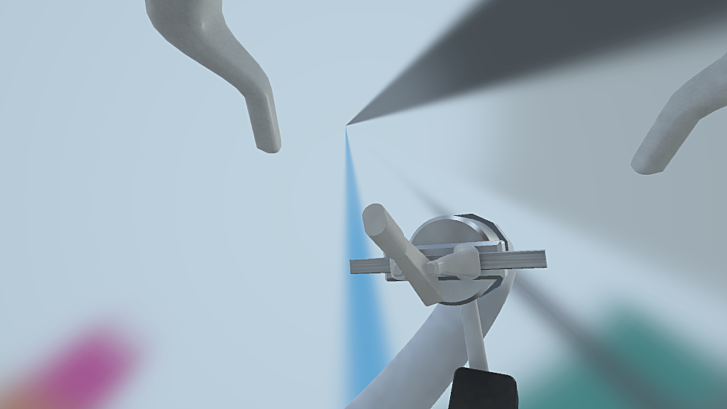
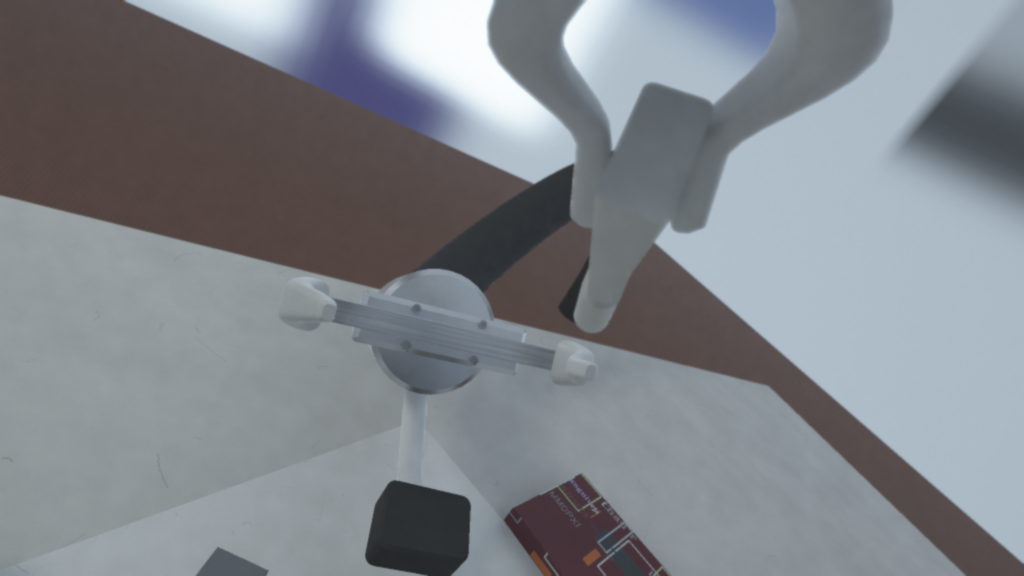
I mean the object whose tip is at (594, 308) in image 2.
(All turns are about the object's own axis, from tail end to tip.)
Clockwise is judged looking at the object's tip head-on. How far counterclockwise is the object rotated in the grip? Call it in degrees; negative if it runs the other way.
+19
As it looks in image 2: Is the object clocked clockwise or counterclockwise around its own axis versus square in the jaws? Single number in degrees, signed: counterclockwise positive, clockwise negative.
-19
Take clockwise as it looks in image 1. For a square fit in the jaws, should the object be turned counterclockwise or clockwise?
Clockwise
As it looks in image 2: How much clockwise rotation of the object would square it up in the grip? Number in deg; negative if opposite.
-19
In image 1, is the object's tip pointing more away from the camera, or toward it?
Toward
